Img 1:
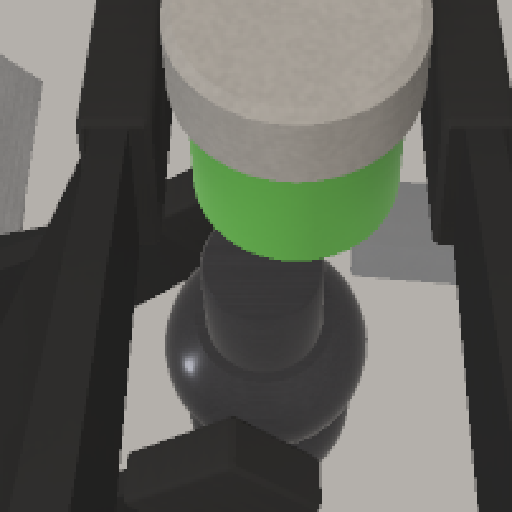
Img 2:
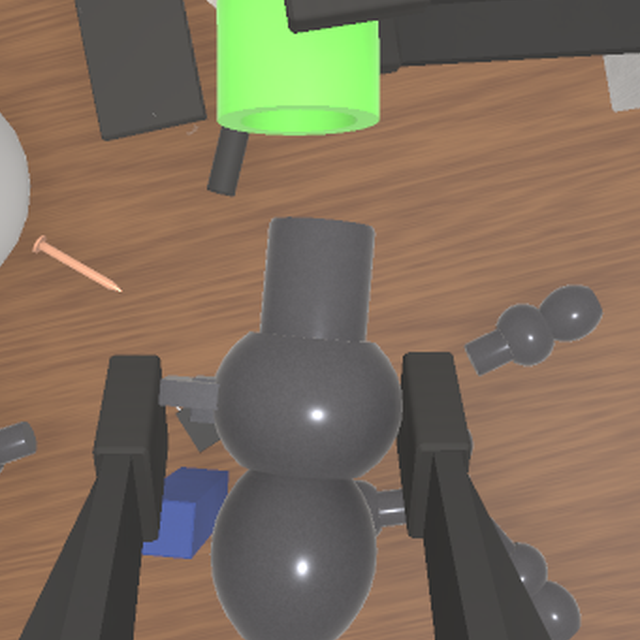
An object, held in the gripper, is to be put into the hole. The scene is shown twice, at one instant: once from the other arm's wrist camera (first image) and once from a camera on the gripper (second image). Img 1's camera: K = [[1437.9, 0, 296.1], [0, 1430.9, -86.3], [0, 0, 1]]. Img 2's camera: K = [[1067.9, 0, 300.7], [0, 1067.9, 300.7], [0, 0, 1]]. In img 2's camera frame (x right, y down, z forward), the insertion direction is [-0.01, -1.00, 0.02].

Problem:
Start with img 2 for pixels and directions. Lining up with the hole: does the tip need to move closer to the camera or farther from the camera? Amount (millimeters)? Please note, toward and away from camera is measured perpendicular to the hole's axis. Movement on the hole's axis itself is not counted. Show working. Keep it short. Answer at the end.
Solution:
Img 2: tip at (322, 223), hole at (298, 121)
Img 1: tip at (262, 262), hole at (296, 169)
Let g be the gap along the axis, d the offset away from img 2's camera, and s the offset to the right in img 2
s ≈ 2.7 mm
In img 2 it looks 11.7 mm out along the axis: 0.98 g + 0.18 d = 11.7
In img 1 it looks -3.3 mm across the axis (right is positive): 1.0 d - 0.03 s = -3.3
Solving: g = 12.5 mm, d = -3.2 mm
Answer: 3.2 mm farther
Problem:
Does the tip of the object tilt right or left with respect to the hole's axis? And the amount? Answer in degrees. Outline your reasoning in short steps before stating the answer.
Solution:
Tip at (322, 223)
30 mm back along its center line: (299, 482)
If it were straight, that would be at (325, 483)
The difference has a component of 25.2 px left
At about 8.69 px/mm, that's 25.2 / 8.69 = 2.9 mm
Its back end leans asin(2.9 / 30) = 6° that way, so its tip points right
Answer: 6 degrees right
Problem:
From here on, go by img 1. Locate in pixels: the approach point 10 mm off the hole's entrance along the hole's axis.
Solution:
(296, 225)
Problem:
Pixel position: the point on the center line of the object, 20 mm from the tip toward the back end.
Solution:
(265, 339)
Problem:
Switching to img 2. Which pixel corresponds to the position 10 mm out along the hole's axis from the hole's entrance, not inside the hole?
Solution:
(299, 205)
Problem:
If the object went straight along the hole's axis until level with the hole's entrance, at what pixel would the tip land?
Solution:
(321, 115)
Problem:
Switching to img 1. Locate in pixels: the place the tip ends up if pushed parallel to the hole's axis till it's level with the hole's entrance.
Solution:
(260, 193)
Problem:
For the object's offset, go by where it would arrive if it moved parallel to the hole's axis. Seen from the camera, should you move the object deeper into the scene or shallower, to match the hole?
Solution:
Deeper
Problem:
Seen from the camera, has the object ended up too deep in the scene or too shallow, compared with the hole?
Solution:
Too shallow
